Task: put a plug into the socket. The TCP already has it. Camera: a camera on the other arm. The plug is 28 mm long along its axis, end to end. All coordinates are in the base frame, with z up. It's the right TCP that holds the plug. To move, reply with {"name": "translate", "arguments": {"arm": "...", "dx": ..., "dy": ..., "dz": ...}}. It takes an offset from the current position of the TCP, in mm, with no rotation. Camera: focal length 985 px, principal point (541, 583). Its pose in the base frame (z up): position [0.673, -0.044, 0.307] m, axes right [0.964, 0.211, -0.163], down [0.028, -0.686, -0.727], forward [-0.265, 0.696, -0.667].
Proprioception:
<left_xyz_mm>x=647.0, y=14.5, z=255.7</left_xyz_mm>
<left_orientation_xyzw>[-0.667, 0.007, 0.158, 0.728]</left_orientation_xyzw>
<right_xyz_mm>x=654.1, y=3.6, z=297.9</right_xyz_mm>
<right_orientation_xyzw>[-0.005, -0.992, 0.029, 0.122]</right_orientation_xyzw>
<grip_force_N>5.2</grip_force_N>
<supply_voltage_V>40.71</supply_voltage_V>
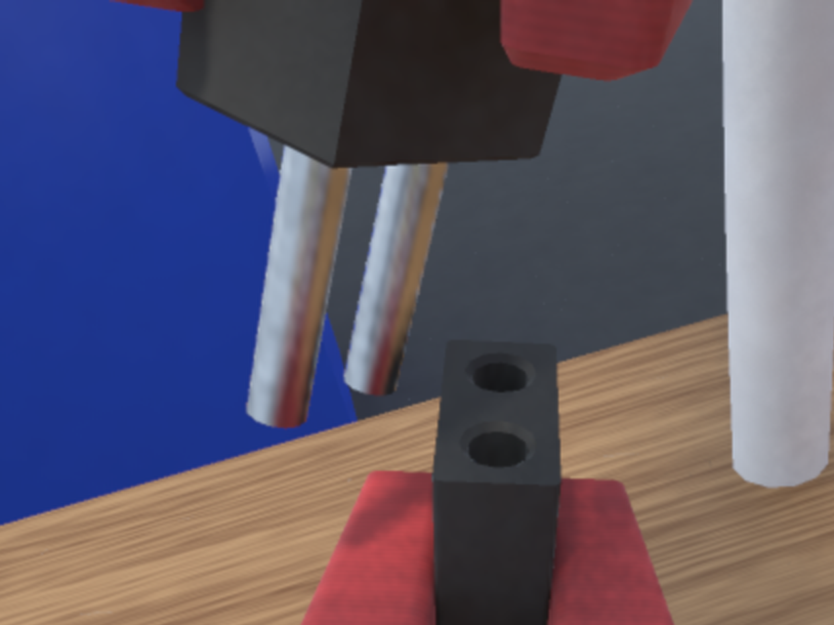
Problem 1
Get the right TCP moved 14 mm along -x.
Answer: {"name": "translate", "arguments": {"arm": "right", "dx": -14.0, "dy": 0.0, "dz": 0.0}}
